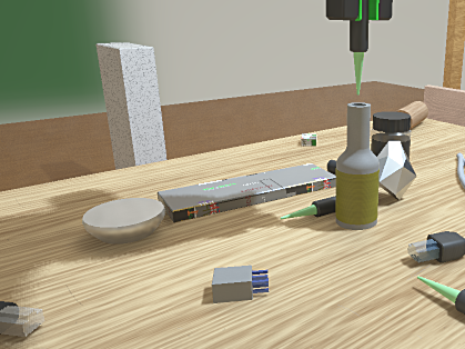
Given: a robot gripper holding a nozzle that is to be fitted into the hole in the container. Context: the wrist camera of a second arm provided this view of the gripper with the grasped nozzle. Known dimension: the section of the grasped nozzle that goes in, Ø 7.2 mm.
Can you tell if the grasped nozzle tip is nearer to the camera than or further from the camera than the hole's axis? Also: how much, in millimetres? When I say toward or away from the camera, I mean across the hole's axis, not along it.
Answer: Hard to tell from this view: somewhere between 13.0 mm nearer and 4.0 mm further. A closer look or another angle would help.

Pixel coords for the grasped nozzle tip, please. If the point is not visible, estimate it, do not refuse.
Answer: x=358, y=94

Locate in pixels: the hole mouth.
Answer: x=358, y=104

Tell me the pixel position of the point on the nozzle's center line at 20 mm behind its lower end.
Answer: x=358, y=63

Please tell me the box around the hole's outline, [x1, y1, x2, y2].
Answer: [351, 103, 366, 106]

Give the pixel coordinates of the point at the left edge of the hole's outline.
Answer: x=351, y=104

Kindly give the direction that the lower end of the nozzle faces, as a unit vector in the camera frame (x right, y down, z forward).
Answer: [-0.01, 0.94, 0.33]

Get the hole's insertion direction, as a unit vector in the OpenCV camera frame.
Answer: [-0.02, 0.94, 0.33]

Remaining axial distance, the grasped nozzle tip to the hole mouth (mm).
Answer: 6.5 mm

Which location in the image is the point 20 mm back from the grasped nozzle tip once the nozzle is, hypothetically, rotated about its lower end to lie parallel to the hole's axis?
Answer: x=358, y=63

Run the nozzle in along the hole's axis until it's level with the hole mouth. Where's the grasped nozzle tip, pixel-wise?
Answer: x=357, y=104

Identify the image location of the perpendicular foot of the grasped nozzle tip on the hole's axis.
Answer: x=359, y=94
